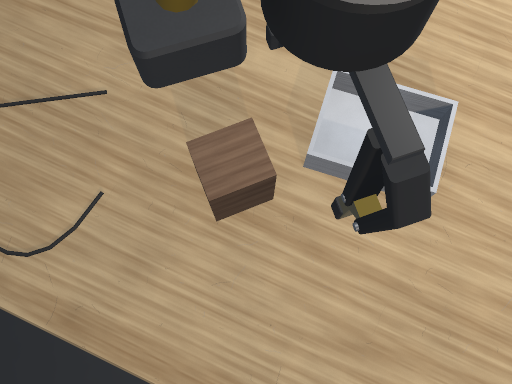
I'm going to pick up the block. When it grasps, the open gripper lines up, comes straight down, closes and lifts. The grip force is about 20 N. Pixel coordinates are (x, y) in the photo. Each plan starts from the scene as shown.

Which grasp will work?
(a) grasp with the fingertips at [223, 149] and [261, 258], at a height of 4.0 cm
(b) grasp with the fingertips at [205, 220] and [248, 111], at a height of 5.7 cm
(b)
